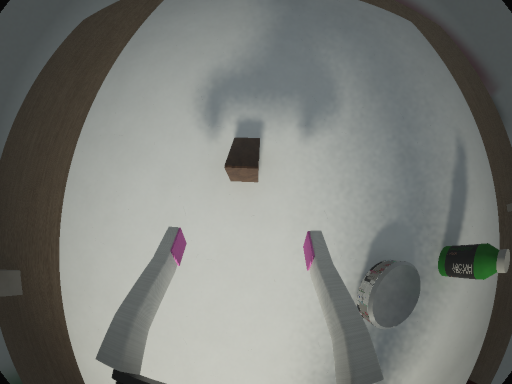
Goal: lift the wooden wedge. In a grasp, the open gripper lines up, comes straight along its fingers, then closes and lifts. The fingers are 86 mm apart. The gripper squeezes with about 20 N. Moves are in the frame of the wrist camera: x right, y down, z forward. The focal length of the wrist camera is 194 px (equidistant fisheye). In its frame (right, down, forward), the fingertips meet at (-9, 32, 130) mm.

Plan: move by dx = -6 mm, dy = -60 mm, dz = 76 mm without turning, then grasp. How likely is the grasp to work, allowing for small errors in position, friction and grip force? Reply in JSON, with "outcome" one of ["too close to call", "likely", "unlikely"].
{"outcome": "likely"}

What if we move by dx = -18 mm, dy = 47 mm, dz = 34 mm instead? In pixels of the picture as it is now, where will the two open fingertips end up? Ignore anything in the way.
(182, 274) and (273, 279)

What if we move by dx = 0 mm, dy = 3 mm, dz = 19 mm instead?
(192, 233) and (299, 236)

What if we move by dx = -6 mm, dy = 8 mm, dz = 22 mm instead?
(186, 238) and (290, 241)

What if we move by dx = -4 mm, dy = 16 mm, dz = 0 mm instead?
(180, 256) and (298, 260)

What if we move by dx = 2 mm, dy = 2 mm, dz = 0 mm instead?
(187, 238) and (308, 241)

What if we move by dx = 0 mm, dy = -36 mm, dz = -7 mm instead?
(179, 185) and (308, 187)

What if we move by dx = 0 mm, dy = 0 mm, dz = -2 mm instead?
(183, 236) and (305, 239)

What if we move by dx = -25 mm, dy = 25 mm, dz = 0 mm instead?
(157, 264) and (268, 273)
